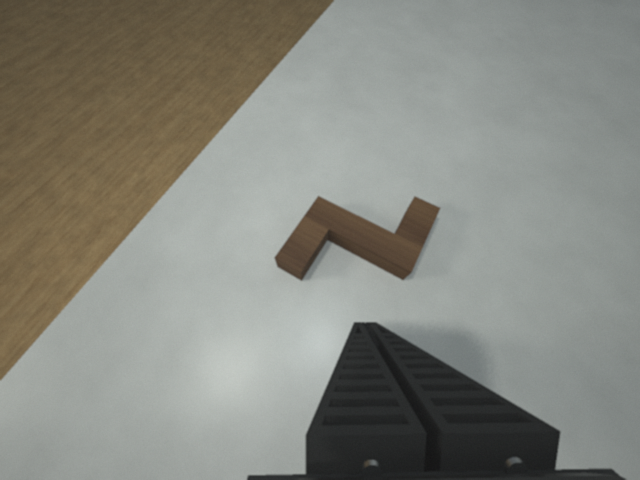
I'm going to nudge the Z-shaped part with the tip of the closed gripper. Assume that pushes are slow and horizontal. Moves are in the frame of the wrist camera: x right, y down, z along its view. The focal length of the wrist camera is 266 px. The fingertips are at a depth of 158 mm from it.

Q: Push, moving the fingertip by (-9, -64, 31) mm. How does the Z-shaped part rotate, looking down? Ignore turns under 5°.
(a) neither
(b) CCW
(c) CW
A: c
